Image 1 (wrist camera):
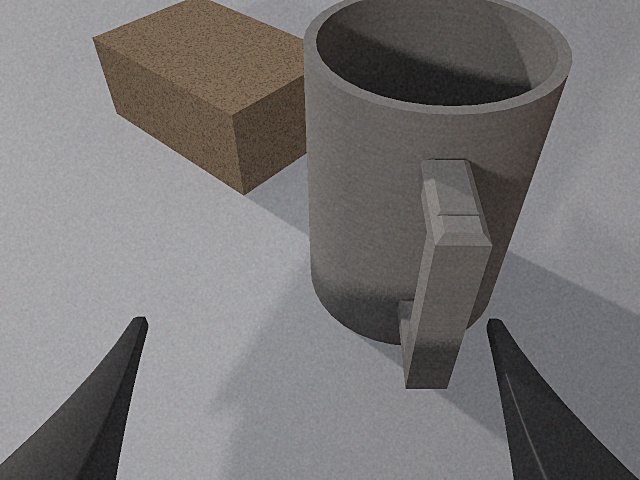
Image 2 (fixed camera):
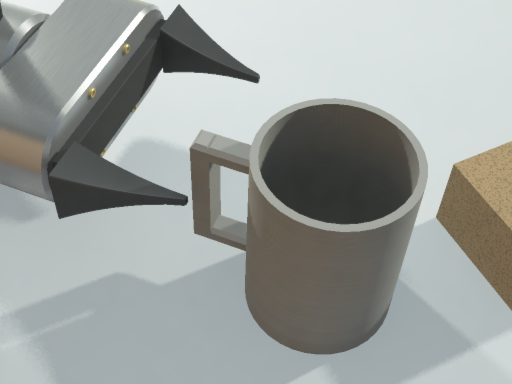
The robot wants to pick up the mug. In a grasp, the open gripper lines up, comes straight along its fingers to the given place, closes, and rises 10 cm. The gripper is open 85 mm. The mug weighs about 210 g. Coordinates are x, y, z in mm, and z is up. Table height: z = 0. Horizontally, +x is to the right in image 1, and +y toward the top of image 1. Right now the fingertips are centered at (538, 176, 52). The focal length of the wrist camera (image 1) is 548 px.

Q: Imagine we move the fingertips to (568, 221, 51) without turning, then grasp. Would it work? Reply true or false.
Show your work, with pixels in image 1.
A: Open fingertips: (277, 203) and (554, 204)
Their height above the table: 51 mm
Way in: clear.
The fingers overlap it by 46 mm from their tips.
Width at the pads: 61 mm
Once gripped, the pads press on it head-on.
Weight: about 210 g
Center of mass: (414, 202)
The pads can hold that.
Answer: true

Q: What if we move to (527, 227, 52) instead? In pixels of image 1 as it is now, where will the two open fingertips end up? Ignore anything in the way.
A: (146, 189) and (418, 189)

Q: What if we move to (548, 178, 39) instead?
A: (196, 344) and (513, 346)
